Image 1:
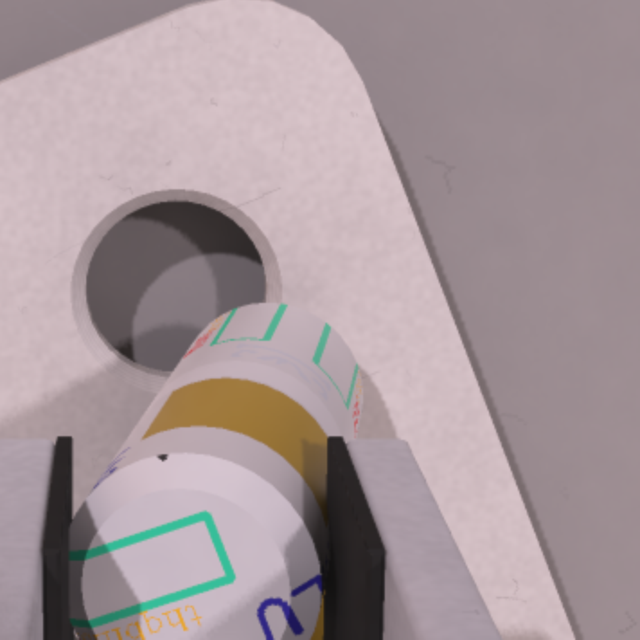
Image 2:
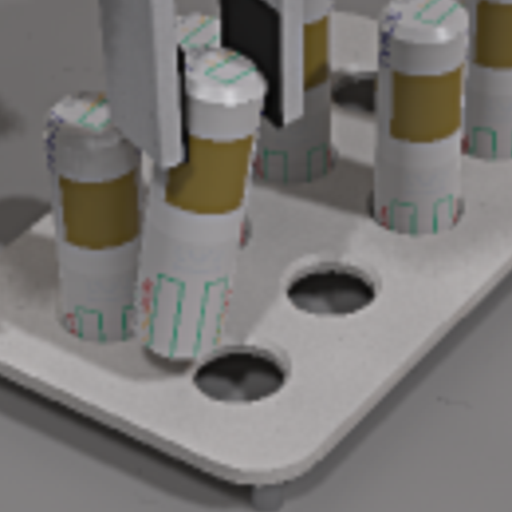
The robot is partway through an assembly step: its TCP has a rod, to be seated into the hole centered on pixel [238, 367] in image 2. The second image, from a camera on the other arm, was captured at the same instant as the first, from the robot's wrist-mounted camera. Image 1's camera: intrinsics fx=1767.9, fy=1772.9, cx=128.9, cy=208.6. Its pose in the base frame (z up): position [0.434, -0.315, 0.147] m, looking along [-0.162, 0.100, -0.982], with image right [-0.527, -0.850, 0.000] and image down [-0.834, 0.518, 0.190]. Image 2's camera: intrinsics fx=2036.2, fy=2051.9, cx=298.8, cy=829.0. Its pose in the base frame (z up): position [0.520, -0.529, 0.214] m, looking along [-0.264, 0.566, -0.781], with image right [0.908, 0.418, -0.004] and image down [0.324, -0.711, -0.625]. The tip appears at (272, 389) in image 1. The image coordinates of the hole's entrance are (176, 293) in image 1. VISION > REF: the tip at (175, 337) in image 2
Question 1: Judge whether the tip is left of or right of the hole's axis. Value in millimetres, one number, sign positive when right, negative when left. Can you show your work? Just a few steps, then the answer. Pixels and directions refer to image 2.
Tip at (175, 337), hole at (238, 367)
Gap along the axis ≈ 4.8 mm
Pushed straight in, it lands at (177, 362)
Its miss has a component of 61.0 px left
Scale that way ≈ 6.37 px/mm
Offset = 61.0 / 6.37 = 9.6 mm
=> -9.6

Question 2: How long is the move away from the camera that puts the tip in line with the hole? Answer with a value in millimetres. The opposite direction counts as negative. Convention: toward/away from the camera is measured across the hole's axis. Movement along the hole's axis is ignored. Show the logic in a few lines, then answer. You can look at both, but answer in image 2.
Image 2: tip at (175, 337), hole at (238, 367)
Image 1: tip at (272, 389), hole at (176, 293)
Let g be the gap along the axis, d the offset away from image 2's camera, and s the offset to the right in image 2
s ≈ -9.6 mm
In image 2 it looks 4.8 mm out along the axis: 0.78 g + 0.62 d + 0.01 s = 4.8
In image 1 it looks 6.6 mm across the axis (right is positive): -0.59 d - 0.8 s = 6.6
Solving: g = 4.8 mm, d = 1.8 mm
=> -1.8

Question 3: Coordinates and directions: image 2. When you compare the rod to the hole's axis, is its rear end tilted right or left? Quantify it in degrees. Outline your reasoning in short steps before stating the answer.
Tip at (175, 337)
30 mm back along its center line: (202, 163)
If it were straight, that would be at (164, 167)
The difference has a component of 37.7 px right
At about 6.94 px/mm, that's 37.7 / 6.94 = 5.4 mm
Its rear end leans asin(5.4 / 30) = 10° that way, so its tip points left
=> right, 10°

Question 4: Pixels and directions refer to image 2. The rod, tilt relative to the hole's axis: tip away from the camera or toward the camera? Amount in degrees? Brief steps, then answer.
If it were straight, the rod would be seen about 52° from end-on
It's seen about 56° from end-on
Its rear end leans 56 - 52 = 4° away from the camera, so its tip points toward the camera
=> toward, 4°

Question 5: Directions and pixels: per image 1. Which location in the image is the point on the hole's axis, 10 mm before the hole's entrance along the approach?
(180, 325)

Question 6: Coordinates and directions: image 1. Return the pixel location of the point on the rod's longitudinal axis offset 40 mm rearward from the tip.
(198, 561)

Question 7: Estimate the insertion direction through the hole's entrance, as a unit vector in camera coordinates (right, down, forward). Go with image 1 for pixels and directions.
[0.00, -0.19, 0.98]

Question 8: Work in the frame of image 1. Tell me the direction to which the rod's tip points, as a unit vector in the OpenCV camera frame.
[0.18, -0.14, 0.97]

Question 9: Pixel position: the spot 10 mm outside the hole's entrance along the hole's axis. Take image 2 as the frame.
(236, 315)

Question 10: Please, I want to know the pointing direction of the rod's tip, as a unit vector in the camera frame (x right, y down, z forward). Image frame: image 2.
[-0.17, 0.66, 0.73]

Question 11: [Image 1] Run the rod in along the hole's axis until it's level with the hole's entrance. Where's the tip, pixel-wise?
(267, 371)

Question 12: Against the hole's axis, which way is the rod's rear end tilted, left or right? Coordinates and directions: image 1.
left

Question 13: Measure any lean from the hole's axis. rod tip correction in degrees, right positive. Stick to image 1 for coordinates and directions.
-10

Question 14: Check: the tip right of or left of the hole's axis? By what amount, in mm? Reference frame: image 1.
right, 5.9 mm
